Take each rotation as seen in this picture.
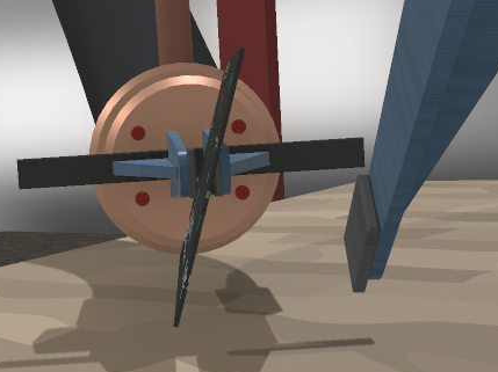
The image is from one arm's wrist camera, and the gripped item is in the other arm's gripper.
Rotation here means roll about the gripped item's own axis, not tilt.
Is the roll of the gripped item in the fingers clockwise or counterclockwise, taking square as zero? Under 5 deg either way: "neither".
clockwise

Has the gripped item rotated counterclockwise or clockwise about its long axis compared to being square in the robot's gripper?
clockwise
